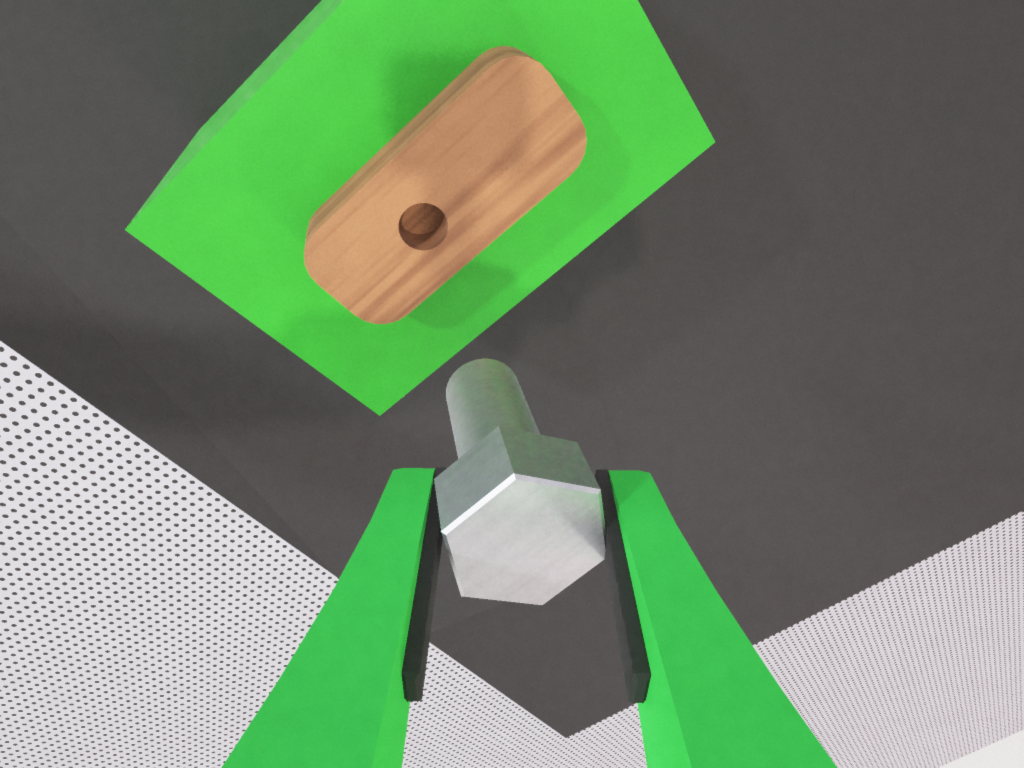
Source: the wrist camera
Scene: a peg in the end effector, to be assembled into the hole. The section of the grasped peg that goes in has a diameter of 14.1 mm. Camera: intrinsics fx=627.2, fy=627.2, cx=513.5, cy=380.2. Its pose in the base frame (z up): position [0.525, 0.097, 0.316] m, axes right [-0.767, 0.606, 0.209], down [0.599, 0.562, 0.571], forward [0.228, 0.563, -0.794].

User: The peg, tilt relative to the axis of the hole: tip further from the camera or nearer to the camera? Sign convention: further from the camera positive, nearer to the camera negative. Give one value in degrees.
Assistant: 6.6

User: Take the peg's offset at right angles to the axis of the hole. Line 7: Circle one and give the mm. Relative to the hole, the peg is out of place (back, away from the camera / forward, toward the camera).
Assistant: Back, away from the camera, 1.1 mm

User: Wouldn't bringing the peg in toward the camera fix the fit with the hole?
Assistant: Yes

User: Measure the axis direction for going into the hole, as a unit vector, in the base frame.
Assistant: [0.00, 0.00, -1.00]

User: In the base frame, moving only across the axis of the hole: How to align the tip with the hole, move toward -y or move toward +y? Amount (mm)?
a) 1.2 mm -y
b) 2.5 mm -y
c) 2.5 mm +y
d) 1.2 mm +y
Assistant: b

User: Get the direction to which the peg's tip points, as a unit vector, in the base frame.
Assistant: [0.06, 0.10, -0.99]

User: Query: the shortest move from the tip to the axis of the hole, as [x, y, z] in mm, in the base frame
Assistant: [2.3, -2.5, 0.0]

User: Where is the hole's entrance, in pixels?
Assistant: (423, 227)

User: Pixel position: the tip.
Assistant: (481, 386)

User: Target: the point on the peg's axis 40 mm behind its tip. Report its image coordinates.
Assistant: (523, 524)

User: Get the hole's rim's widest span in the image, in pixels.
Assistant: 50 px

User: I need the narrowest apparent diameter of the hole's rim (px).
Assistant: 47 px

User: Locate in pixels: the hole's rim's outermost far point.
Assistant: (429, 249)

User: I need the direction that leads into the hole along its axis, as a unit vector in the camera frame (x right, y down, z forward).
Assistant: [-0.21, -0.57, 0.79]

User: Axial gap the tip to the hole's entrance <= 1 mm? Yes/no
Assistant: No

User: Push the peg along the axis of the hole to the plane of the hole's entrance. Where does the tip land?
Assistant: (435, 228)
